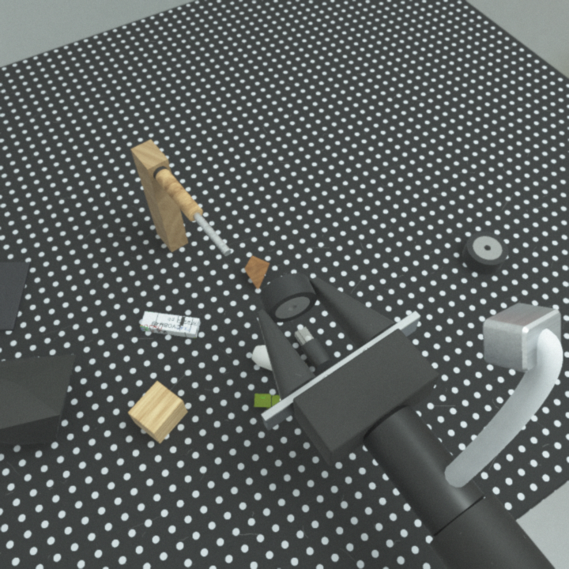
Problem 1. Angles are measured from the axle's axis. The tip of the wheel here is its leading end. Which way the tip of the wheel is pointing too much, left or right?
It points too much to the right.
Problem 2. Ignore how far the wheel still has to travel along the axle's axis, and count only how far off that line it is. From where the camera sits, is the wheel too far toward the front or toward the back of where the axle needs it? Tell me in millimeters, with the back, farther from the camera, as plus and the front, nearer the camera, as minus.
+15 mm
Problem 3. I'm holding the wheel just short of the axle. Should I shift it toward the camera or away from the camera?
I should shift it toward the camera.
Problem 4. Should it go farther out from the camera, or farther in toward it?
Farther in toward the camera, 15 mm.
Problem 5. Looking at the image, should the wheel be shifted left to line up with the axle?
Yes
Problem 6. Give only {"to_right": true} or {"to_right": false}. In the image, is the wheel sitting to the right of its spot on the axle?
{"to_right": true}
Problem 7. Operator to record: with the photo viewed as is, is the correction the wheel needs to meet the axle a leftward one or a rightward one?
Leftward
